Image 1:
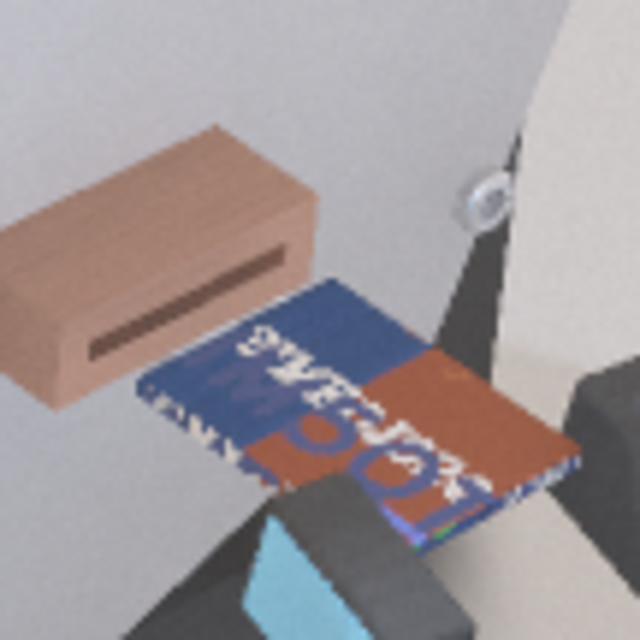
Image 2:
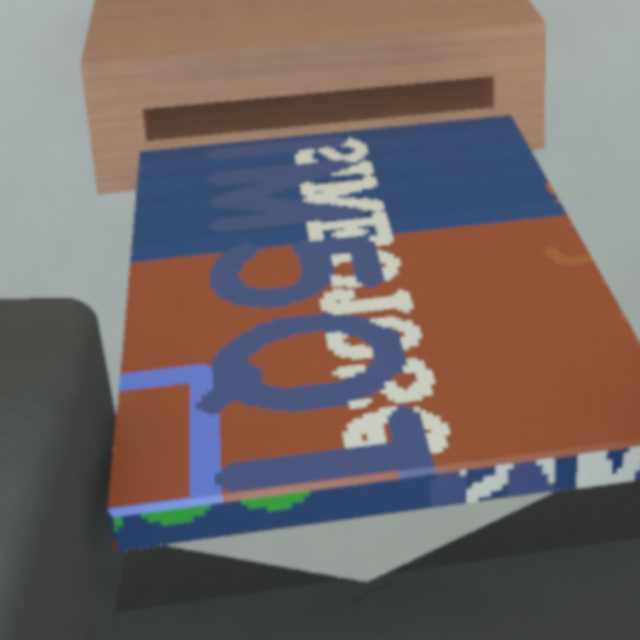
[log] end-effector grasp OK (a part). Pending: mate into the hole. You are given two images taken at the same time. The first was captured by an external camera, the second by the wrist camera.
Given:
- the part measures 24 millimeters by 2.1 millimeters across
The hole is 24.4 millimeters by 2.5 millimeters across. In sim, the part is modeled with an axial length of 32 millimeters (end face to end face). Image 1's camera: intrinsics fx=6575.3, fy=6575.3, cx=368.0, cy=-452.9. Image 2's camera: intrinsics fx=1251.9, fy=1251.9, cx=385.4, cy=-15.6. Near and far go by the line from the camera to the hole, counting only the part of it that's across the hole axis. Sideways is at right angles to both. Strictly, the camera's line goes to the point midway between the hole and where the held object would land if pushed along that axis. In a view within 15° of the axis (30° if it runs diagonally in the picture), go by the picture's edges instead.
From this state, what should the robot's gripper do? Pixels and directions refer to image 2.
It's lined up and straight, so guide it straight in.
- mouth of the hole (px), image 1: [188, 302]
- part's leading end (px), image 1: [233, 334]
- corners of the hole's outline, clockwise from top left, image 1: [90, 341], [286, 241], [284, 263], [88, 363]
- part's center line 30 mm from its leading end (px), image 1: [470, 500]
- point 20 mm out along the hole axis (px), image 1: [342, 411]
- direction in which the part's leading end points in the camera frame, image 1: [-0.70, -0.41, 0.58]
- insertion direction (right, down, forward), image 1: [-0.70, -0.41, 0.58]
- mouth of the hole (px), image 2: [322, 108]
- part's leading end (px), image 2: [329, 145]
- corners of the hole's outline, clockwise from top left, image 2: [142, 108], [494, 75], [494, 107], [145, 141]
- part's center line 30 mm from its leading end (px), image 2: [402, 460]
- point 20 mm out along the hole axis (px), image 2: [357, 262]
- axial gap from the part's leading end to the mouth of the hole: 6.0 mm
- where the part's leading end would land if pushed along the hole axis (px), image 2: [320, 106]
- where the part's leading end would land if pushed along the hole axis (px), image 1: [187, 301]
